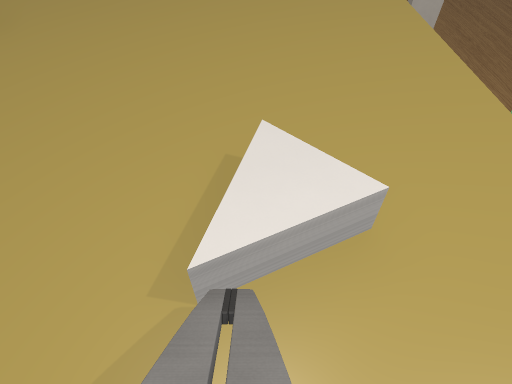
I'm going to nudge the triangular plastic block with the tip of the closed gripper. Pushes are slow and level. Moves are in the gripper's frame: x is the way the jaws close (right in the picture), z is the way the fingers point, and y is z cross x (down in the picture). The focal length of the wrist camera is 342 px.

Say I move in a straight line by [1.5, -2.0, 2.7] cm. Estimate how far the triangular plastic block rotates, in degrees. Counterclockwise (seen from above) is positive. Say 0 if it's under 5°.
-18
